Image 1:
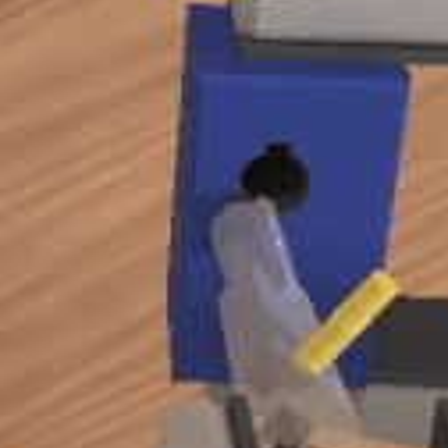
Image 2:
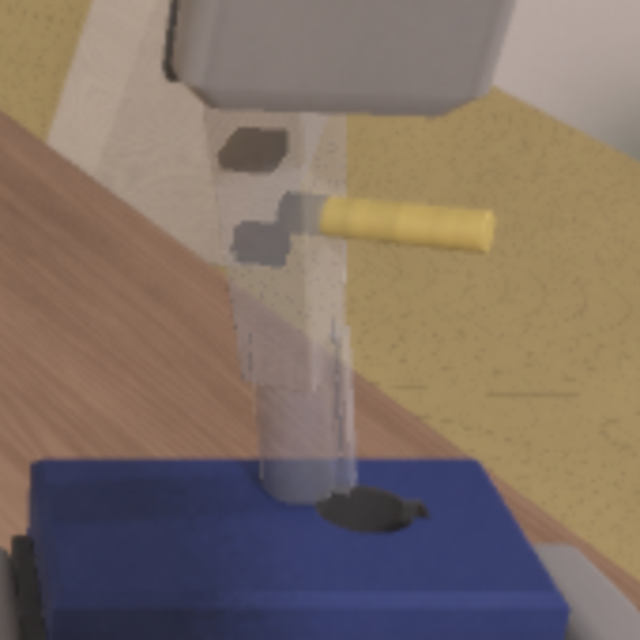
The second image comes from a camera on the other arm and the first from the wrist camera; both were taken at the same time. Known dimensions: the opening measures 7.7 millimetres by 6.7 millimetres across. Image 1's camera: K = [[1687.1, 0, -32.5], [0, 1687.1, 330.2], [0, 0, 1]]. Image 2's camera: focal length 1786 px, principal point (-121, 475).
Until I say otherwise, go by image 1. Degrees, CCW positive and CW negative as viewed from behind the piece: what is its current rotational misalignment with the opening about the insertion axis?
-32°

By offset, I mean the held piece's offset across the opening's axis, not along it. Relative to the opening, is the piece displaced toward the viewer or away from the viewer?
Away from the viewer

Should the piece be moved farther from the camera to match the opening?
No

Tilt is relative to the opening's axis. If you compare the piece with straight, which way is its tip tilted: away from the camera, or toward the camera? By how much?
Toward the camera, 13 degrees

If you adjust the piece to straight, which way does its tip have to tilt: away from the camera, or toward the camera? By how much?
Away from the camera, 13 degrees

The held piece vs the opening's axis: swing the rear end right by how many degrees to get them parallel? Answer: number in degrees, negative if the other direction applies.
-5

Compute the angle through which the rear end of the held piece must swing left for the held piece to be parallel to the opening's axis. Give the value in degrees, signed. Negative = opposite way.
5
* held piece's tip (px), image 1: (241, 224)
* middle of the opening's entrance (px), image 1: (273, 185)
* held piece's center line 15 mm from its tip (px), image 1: (270, 325)
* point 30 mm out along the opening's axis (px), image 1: (302, 342)
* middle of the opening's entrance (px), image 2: (364, 508)
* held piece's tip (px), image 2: (301, 480)
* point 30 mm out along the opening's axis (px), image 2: (426, 107)
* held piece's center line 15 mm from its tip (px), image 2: (290, 309)
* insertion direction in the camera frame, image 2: [0.00, 0.87, 0.49]
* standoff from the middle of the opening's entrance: 0.8 mm
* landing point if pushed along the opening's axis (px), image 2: (300, 489)
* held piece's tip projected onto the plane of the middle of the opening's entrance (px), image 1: (240, 221)
